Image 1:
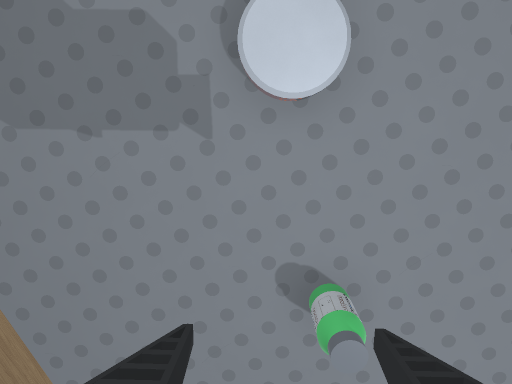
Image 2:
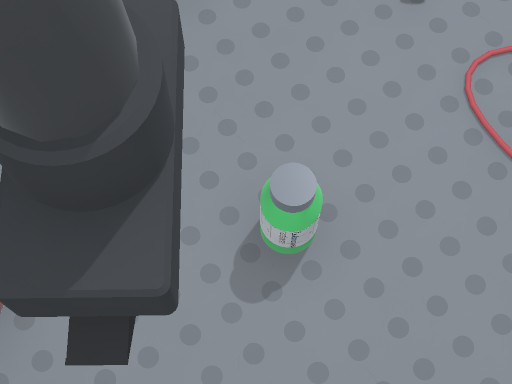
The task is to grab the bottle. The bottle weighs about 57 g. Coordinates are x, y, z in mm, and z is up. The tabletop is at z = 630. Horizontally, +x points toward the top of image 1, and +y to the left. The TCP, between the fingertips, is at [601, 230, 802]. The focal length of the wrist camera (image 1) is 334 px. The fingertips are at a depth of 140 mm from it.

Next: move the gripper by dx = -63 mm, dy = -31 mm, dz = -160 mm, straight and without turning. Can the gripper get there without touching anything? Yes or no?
No

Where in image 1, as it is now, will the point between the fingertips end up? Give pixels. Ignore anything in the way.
[305, 290]

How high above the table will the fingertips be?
12 mm

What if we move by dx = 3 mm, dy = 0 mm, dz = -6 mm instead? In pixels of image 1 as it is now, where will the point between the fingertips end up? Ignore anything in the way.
[282, 320]

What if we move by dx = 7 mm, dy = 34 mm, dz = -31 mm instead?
[213, 285]
